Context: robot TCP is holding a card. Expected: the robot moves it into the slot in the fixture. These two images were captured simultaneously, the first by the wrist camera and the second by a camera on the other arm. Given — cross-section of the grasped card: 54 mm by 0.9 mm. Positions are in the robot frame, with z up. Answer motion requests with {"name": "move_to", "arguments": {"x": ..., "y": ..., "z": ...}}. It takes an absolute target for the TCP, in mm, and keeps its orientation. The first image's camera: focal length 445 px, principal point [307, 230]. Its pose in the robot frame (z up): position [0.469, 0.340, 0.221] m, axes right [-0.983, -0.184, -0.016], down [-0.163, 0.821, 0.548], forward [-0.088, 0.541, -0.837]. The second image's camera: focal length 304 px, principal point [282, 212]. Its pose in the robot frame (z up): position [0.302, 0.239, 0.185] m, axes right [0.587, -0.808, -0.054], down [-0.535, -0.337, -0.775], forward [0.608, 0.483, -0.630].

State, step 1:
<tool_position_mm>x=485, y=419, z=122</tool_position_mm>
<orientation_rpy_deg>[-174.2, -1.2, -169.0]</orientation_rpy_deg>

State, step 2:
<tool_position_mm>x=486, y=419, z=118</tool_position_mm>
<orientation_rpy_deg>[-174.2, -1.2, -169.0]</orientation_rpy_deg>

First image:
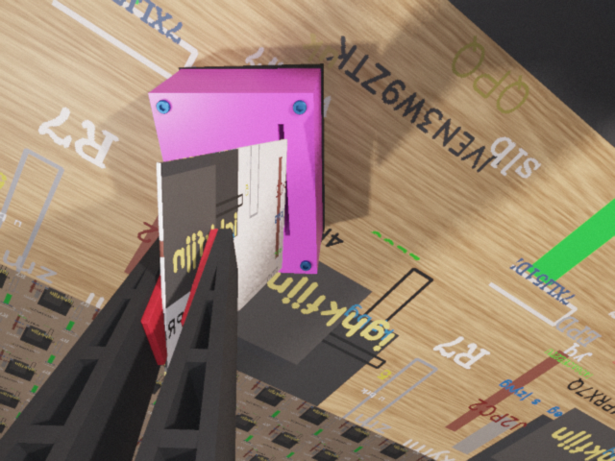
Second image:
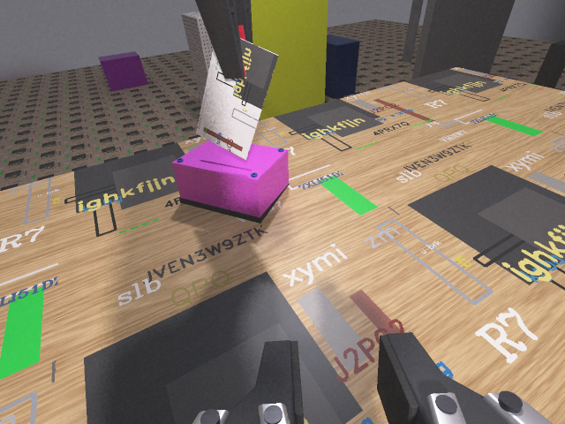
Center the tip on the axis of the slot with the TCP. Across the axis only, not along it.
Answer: {"name": "move_to", "arguments": {"x": 488, "y": 419, "z": 118}}

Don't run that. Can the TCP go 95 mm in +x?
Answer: {"name": "move_to", "arguments": {"x": 581, "y": 419, "z": 118}}
